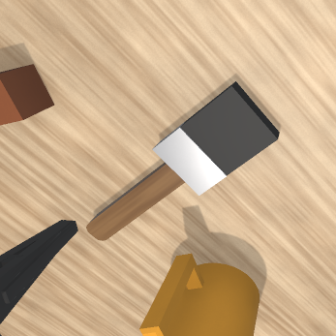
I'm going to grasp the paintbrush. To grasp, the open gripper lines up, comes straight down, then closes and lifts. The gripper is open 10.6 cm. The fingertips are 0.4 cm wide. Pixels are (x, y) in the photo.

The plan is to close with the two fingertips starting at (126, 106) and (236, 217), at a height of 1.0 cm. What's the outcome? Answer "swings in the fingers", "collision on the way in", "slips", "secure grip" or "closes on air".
secure grip
